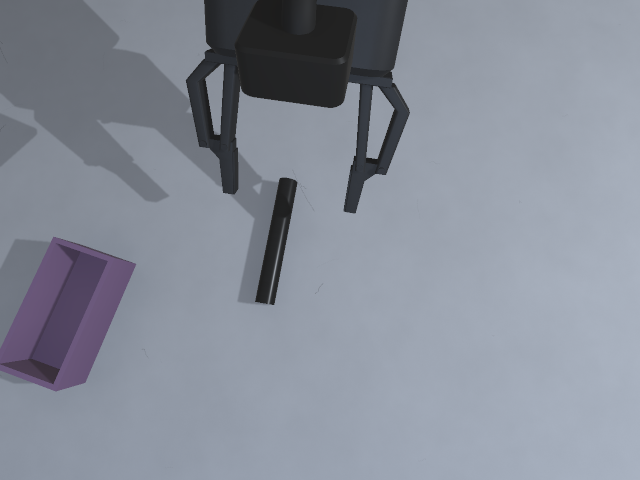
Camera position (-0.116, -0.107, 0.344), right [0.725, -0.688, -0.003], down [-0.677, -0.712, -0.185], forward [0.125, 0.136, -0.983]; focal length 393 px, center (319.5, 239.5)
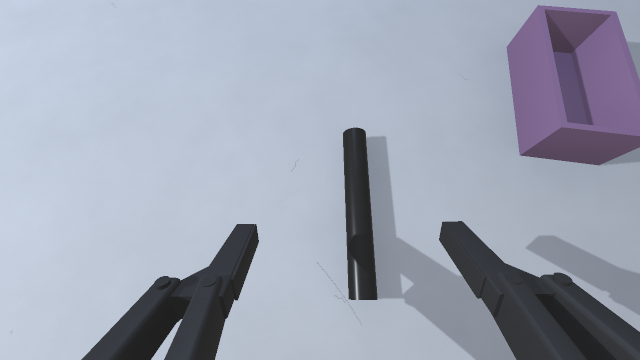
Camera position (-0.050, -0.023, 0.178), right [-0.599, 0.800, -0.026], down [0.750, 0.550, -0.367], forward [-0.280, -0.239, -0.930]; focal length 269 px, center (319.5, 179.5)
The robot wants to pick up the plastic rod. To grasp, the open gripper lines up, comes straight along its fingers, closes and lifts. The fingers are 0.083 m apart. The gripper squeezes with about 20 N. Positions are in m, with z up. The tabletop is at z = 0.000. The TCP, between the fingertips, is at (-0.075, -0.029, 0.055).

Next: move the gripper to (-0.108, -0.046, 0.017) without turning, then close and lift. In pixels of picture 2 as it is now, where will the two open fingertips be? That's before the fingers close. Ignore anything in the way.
(287, 185) and (418, 183)

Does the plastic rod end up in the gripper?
No.

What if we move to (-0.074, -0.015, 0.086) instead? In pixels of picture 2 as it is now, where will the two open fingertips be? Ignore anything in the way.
(265, 240) and (515, 237)

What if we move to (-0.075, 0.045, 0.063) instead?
(404, 347) and (636, 346)
